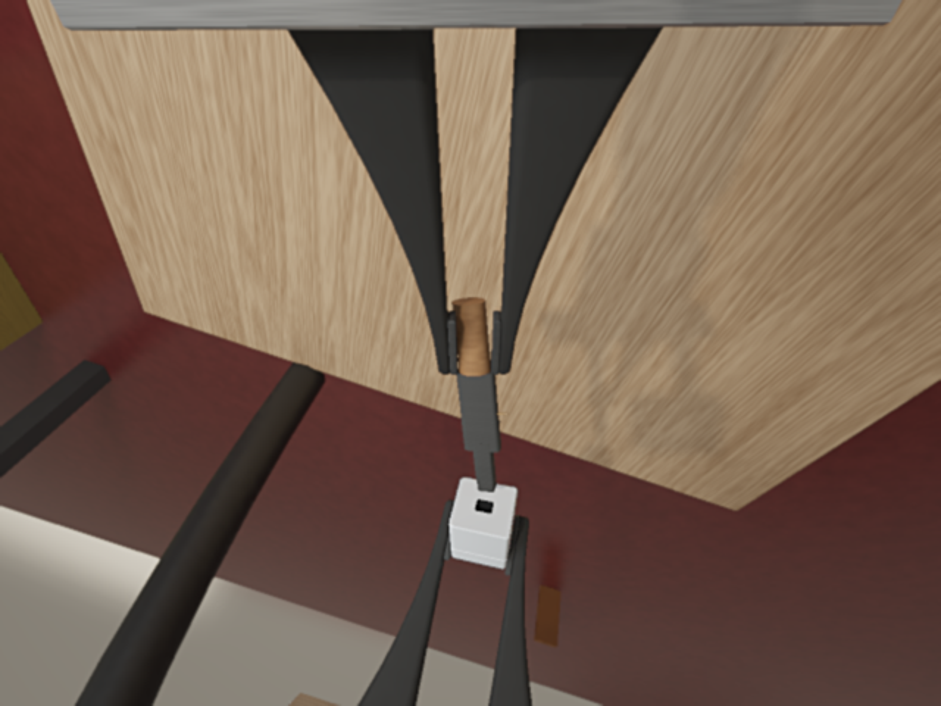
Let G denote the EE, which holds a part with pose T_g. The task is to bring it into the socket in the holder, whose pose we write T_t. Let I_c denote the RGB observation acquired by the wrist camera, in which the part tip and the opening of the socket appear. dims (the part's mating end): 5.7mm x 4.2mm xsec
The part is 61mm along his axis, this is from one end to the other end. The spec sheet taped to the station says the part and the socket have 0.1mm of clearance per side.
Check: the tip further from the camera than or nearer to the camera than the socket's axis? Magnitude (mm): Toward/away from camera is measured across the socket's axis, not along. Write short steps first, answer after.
Tip at (487, 487), socket at (484, 506)
Gap along the axis ≈ 7.2 mm
Pushed straight in, it lands at (486, 499)
Its miss has a component of 7.1 px further from the camera
Scale that way ≈ 2.89 px/mm
Offset = 7.1 / 2.89 = 2.5 mm
=> Further, 2.5 mm
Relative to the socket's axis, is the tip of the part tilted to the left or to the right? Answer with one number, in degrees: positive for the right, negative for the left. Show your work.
Tip at (487, 487)
50 mm back along its center line: (472, 339)
If it were straight, that would be at (491, 378)
The difference has a component of 21.8 px to the left
At about 3.94 px/mm, that's 21.8 / 3.94 = 5.5 mm
Its tail end leans asin(5.5 / 50) = 6° that way, so its tip points to the right
=> 6
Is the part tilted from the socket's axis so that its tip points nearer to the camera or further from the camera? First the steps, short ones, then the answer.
Tip at (487, 487)
50 mm back along its center line: (472, 339)
If it were straight, that would be at (491, 378)
The difference has a component of 47.9 px further from the camera
At about 2.75 px/mm, that's 47.9 / 2.75 = 17.4 mm
Its tail end leans asin(17.4 / 50) = 20° that way, so its tip points nearer to the camera
=> Nearer
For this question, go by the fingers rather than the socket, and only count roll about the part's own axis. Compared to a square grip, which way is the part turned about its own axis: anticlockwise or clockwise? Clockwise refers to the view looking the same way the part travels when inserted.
Clockwise
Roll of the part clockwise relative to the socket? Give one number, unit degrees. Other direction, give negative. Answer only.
1
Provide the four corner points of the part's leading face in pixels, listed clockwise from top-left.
(480, 482), (497, 484), (494, 493), (476, 491)
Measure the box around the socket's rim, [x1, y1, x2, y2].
[473, 498, 494, 514]
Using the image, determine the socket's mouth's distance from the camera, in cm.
15.0 cm
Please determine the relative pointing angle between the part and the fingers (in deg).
21°
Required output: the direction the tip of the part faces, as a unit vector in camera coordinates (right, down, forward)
[0.10, 0.92, 0.38]
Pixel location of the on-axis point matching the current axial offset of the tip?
(484, 494)
